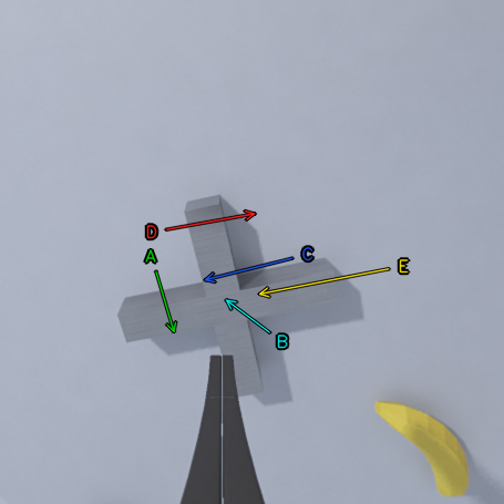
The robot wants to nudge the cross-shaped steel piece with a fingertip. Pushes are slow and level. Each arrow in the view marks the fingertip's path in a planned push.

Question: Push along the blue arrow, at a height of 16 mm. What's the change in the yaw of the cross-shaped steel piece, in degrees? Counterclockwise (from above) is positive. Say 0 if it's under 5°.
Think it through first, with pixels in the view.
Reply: The push goes from (292, 258) to (205, 279).
In the view, it goes mostly left.
The center of mass is at (226, 299).
The push's line passes above the center of mass.
Pushing left, above the center of mass, turns it counterclockwise.
Answer: 17
